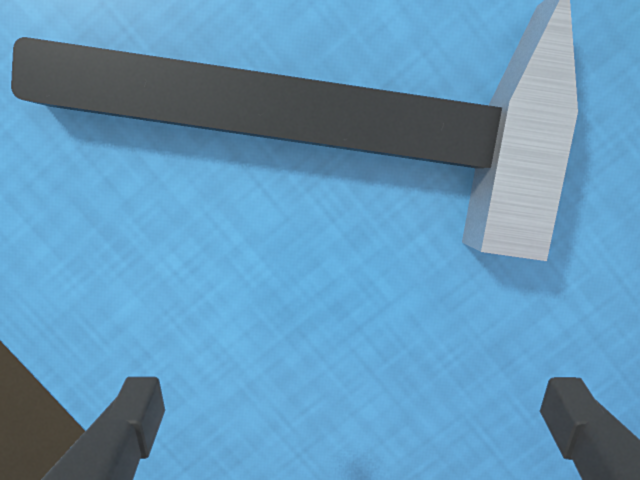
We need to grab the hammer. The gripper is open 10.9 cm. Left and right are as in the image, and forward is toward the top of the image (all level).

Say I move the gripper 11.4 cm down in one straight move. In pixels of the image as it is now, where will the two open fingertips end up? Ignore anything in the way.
[232, 294] and [443, 295]

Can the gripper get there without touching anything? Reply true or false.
false

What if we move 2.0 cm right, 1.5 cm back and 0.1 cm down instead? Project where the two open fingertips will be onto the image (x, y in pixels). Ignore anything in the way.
[234, 439] and [605, 440]

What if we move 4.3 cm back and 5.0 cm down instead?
[207, 440] and [479, 440]

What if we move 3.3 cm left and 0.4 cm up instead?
[39, 400] and [431, 401]

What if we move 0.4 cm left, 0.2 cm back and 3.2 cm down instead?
[178, 358] and [489, 359]

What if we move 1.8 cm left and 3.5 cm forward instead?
[92, 274] and [486, 275]

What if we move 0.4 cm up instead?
[157, 401] and [550, 401]
